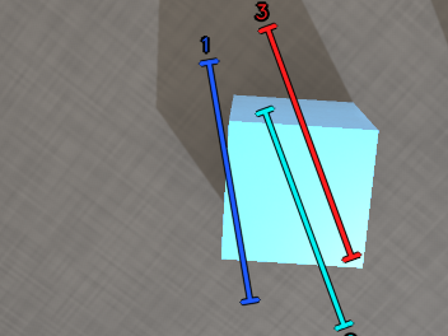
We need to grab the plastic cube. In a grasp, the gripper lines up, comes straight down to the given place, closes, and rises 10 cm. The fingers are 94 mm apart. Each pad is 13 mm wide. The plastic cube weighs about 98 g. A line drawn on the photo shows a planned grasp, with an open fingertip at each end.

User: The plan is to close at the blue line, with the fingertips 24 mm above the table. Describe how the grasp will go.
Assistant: It's held firmly, and lifts cleanly.
